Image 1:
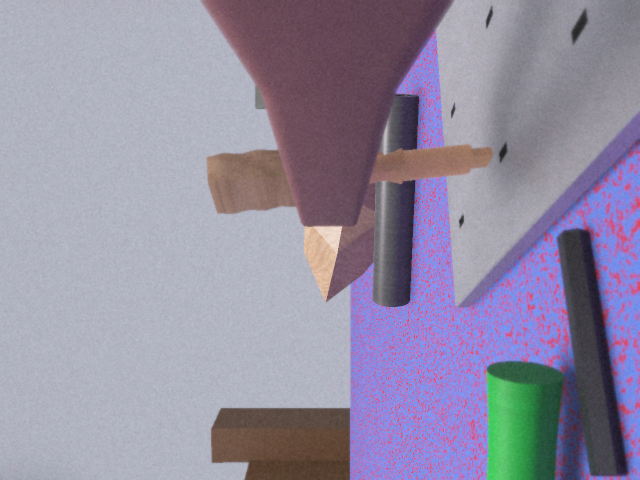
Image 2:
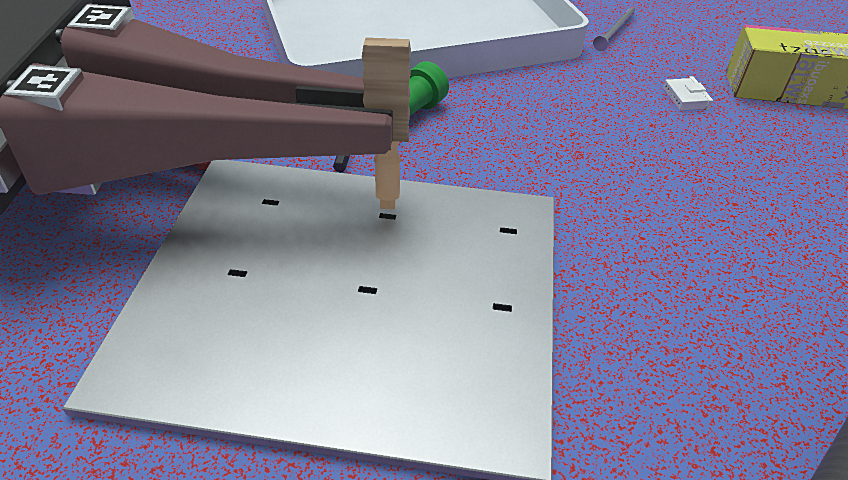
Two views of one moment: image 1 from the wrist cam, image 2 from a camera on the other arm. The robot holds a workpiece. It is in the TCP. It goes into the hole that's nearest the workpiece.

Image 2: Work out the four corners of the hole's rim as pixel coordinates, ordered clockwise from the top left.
(380, 212), (396, 214), (395, 219), (378, 217)

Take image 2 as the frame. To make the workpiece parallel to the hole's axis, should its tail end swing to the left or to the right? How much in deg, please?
0 degrees

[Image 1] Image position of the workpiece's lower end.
(489, 157)

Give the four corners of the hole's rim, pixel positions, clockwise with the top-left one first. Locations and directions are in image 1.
(506, 140), (507, 151), (499, 164), (498, 153)

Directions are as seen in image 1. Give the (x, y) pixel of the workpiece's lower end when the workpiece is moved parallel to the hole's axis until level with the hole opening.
(503, 157)

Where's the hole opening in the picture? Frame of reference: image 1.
(503, 152)

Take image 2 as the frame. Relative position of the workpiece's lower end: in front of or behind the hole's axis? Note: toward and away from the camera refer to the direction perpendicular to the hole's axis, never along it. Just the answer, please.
behind

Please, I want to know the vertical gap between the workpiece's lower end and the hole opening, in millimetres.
3.4 mm

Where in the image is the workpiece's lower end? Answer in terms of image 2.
(387, 207)

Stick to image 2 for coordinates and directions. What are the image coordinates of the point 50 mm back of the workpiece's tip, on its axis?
(386, 85)

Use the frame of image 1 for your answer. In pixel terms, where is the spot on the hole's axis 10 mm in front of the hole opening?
(460, 152)

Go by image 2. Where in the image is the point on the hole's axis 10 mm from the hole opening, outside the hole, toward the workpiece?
(387, 196)

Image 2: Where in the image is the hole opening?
(387, 216)

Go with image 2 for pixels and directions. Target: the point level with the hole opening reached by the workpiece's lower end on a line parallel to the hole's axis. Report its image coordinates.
(387, 214)

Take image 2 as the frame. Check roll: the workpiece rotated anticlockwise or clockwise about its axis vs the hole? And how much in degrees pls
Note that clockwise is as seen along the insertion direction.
anticlockwise, 6 degrees

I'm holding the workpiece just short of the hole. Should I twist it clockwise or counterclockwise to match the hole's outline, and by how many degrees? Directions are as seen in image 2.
Clockwise, 6 degrees.

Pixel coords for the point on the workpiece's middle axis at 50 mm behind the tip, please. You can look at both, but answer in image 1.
(277, 179)

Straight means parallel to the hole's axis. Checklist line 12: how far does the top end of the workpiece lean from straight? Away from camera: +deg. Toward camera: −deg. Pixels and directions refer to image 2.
7°

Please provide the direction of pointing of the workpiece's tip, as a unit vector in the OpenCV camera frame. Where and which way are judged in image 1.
[0.99, -0.11, 0.06]
